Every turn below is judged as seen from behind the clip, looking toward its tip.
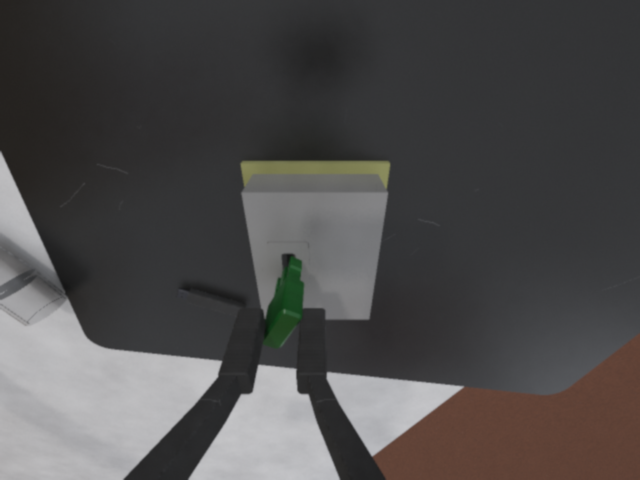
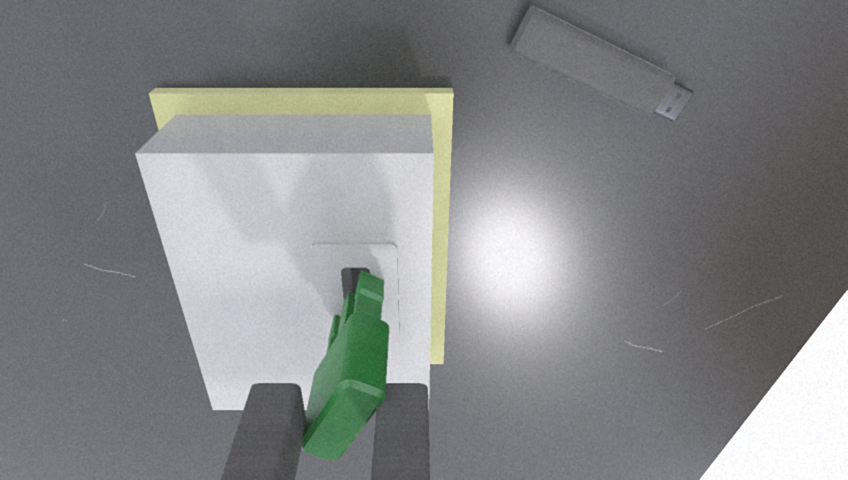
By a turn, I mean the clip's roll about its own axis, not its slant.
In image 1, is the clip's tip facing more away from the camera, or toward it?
away
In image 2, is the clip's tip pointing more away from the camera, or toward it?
away
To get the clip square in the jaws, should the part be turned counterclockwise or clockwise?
counterclockwise
